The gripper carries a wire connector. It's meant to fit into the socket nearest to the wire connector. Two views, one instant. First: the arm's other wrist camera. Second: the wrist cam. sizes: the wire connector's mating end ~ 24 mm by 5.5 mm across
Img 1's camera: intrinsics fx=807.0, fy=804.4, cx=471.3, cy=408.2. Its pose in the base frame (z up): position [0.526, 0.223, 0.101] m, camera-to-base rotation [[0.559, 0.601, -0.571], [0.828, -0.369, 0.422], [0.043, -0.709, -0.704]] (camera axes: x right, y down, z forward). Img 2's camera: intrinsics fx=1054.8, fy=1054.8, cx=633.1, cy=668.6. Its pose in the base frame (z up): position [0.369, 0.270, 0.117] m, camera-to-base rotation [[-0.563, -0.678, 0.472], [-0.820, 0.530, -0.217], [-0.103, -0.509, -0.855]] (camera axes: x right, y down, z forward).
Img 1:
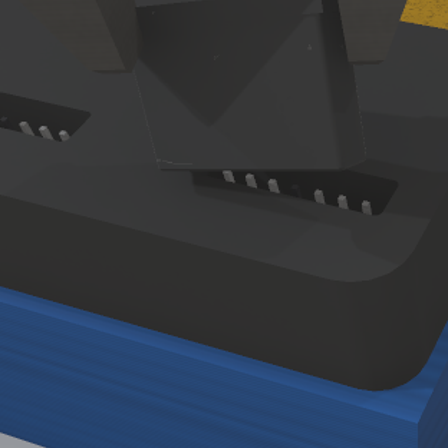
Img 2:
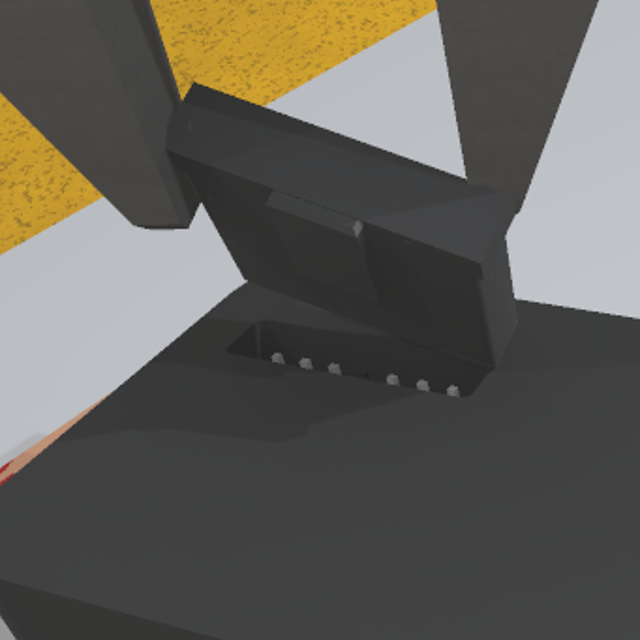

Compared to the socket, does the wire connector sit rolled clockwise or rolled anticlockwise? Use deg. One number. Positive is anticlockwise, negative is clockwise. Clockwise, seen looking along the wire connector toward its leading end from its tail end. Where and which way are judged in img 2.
-1
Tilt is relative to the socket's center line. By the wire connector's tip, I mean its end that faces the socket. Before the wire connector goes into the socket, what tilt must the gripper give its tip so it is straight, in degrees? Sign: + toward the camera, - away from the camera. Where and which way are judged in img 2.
+28°
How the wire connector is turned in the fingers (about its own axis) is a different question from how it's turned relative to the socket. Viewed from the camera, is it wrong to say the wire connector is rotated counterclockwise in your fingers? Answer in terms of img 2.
Yes
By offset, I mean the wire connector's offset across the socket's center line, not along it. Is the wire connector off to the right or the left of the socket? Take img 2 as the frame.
It's off to the right.
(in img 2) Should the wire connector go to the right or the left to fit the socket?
It should go to the left.
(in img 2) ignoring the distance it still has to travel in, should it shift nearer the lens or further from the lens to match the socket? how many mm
nearer the lens, 2 mm
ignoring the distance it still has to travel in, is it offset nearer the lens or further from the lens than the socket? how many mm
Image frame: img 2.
further from the lens, 2 mm
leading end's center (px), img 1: (260, 166)
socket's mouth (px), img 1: (292, 176)
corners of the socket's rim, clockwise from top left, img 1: (211, 139), (401, 181), (379, 216), (185, 171)
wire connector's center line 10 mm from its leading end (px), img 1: (240, 67)
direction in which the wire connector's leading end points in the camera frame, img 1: [0.08, 0.88, 0.46]
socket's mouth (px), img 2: (358, 356)
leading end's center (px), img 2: (380, 300)
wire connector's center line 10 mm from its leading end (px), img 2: (354, 227)
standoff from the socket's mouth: 4 mm
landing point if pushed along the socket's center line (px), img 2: (389, 339)
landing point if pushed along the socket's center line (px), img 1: (268, 192)
